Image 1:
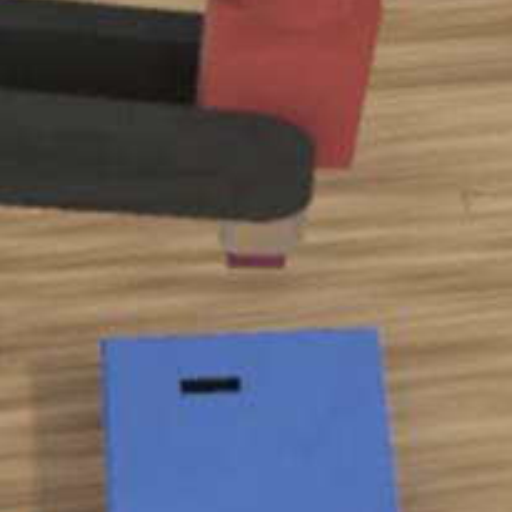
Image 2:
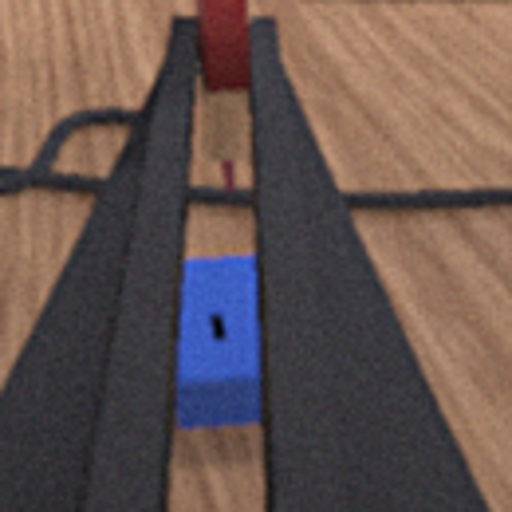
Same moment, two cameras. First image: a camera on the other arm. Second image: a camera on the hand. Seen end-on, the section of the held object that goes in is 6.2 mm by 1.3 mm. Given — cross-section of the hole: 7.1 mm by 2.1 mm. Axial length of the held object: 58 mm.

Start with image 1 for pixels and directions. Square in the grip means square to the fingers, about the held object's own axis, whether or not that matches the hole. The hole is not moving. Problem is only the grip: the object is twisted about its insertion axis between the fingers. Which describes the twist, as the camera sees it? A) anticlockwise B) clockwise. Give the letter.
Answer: A

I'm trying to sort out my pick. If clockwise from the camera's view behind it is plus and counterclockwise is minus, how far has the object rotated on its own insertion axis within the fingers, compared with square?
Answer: -8°

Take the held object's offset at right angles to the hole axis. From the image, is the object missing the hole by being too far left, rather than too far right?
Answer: No

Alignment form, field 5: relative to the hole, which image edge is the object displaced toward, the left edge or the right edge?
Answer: Right edge

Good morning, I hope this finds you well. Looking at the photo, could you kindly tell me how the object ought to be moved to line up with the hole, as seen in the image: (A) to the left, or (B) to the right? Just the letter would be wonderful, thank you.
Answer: A

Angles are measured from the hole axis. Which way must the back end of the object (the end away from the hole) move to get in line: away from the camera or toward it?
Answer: Toward it

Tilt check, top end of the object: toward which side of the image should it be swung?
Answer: Left

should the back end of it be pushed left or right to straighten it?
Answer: left

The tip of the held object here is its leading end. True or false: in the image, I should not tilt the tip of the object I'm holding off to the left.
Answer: True

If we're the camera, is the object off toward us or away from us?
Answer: toward us

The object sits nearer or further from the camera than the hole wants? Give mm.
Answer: Nearer, 1.4 mm.

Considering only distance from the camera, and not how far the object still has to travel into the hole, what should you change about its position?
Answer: Move it farther from the camera
